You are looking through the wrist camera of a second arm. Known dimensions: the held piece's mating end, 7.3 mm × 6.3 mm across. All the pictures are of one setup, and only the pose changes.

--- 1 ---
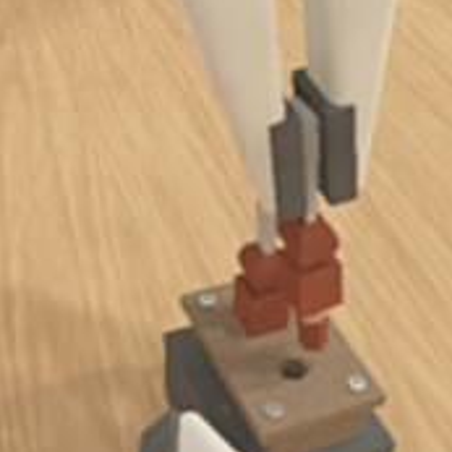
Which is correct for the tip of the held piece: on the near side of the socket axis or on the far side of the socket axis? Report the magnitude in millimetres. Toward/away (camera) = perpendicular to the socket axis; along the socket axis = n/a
2.2 mm to the far side

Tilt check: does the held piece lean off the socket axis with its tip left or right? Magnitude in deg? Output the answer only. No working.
7° right

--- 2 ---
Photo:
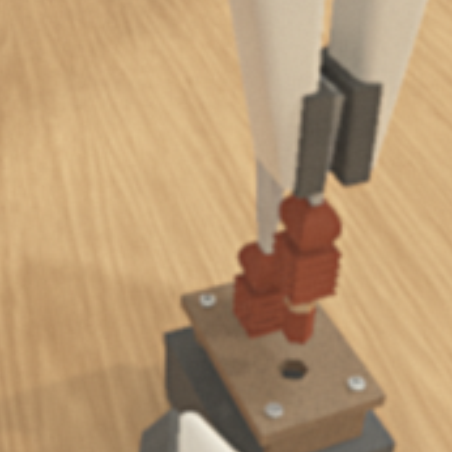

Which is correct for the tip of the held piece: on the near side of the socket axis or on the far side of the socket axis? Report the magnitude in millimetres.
0.0 mm

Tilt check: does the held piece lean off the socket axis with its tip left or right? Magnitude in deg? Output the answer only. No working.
0°
